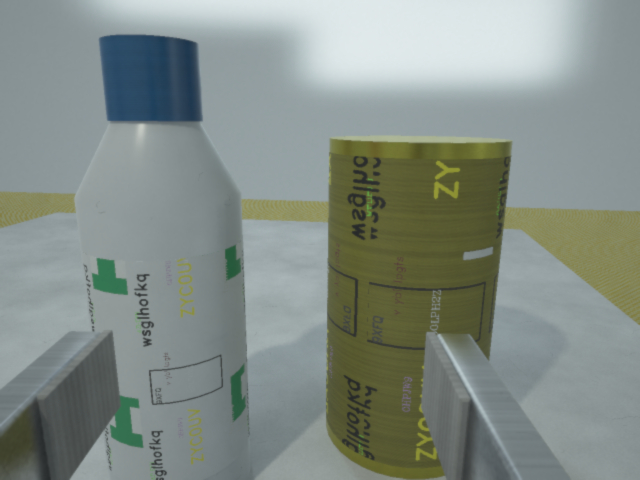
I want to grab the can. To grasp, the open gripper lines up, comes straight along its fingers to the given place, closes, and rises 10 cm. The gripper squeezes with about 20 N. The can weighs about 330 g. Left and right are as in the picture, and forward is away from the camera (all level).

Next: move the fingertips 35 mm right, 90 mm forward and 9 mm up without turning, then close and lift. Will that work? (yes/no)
no

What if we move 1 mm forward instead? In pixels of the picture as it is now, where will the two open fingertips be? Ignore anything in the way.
[118, 366] and [422, 367]

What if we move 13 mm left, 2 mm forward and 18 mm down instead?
[73, 435] and [359, 436]

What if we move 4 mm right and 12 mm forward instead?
[157, 342] and [430, 343]

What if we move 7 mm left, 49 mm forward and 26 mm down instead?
[165, 361] and [363, 362]
